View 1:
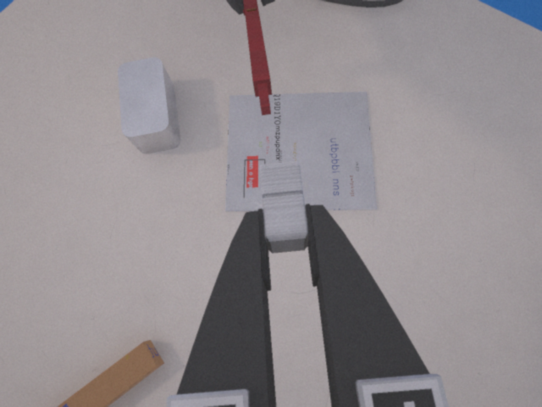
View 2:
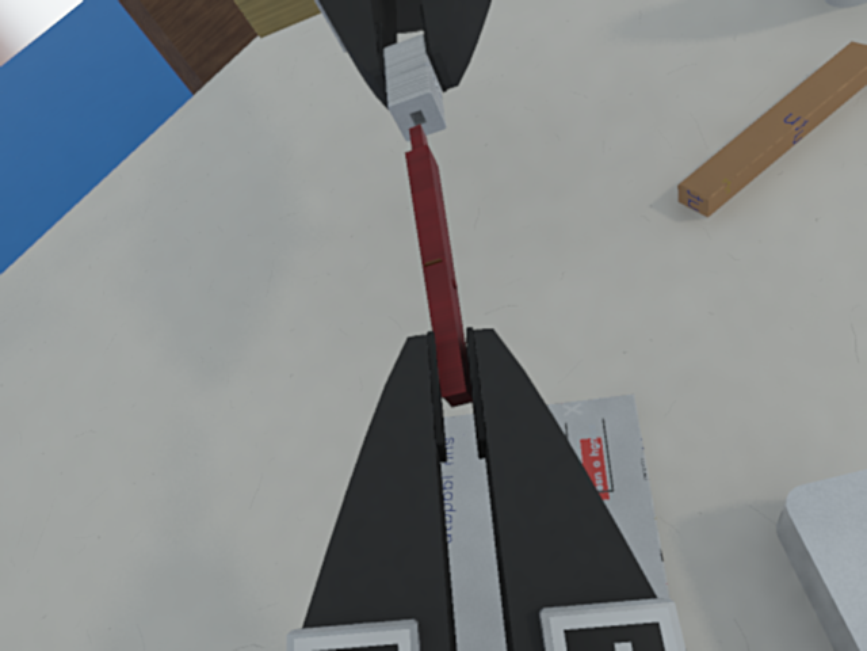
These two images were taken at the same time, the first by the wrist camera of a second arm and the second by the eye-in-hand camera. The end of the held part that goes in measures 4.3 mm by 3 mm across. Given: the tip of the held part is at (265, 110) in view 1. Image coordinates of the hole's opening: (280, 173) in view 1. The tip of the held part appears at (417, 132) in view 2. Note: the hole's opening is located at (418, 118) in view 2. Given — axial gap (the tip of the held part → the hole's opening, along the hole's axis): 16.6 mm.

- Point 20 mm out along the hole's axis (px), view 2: (424, 175)
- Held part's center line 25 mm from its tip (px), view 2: (430, 213)
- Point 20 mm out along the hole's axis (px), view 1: (275, 123)
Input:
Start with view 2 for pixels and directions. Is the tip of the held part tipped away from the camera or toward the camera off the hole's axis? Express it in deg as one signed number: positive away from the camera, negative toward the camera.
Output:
3
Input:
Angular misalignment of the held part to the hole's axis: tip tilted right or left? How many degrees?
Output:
2 deg left
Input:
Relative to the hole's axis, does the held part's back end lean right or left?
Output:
Right
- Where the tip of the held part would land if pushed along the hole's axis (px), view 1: (269, 156)
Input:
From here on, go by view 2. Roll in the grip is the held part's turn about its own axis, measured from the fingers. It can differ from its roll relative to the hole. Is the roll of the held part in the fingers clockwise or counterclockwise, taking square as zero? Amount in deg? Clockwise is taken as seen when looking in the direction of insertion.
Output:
15 deg counterclockwise
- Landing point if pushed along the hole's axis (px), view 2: (412, 83)
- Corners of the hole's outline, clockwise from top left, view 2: (409, 113), (420, 109), (426, 122), (415, 126)
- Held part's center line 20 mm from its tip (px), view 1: (258, 62)
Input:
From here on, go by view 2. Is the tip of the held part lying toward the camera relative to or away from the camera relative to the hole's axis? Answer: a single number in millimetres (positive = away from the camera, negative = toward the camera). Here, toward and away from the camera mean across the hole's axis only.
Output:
-11.0
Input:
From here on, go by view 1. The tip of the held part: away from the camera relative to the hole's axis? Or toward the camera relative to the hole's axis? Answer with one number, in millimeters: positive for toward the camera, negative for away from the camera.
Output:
10.6
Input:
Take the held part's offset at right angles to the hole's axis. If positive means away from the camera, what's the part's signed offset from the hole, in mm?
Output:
-10.6 mm
